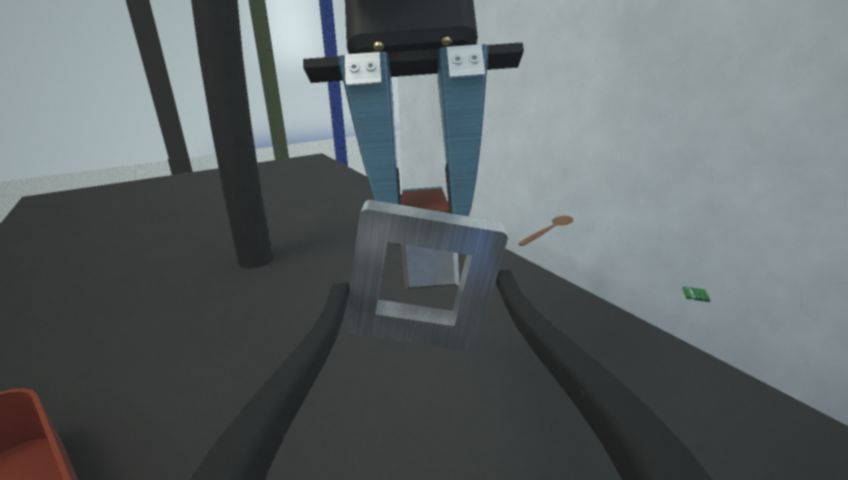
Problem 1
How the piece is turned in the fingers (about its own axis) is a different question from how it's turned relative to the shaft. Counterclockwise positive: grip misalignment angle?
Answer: -14°
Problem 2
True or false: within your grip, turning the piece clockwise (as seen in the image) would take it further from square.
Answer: True
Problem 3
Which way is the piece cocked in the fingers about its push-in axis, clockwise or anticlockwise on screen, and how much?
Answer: clockwise, 14°
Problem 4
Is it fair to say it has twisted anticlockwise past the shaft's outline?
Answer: No
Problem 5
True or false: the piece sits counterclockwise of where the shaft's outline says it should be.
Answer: False.
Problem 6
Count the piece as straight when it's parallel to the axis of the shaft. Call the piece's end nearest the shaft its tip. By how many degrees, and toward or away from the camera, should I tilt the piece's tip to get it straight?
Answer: 7 degrees, away from the camera.
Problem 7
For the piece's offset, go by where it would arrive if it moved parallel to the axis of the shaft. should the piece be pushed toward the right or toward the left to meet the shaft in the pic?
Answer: toward the right
